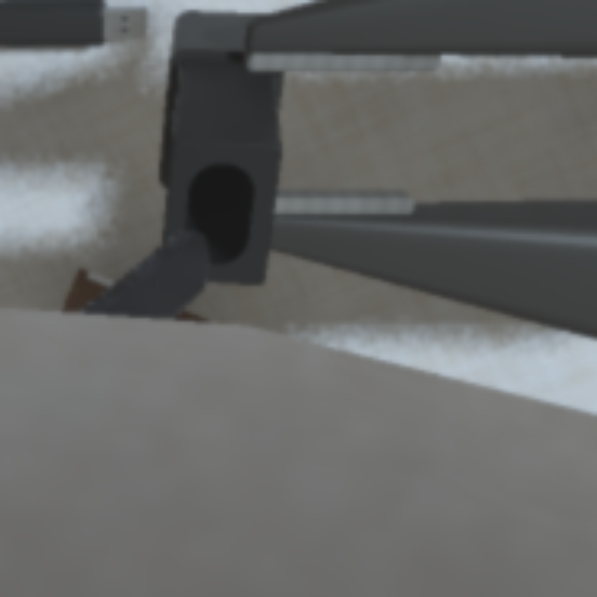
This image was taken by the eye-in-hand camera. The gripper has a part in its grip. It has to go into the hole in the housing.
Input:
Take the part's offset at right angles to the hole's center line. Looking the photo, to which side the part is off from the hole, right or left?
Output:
Left
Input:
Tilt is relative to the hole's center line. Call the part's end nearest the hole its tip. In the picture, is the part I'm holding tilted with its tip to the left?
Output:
No
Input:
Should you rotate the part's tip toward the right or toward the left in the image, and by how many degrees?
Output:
Toward the left, 21.0°
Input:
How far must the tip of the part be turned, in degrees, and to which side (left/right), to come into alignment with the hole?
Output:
21.0 degrees, left
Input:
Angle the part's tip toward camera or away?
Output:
toward
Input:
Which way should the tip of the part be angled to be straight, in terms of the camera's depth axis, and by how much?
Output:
Toward the camera, 2.6°
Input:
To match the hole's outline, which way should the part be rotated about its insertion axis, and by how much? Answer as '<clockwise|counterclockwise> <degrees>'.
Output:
clockwise 18.5
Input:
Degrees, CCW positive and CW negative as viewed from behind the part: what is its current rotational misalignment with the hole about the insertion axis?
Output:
18.5°
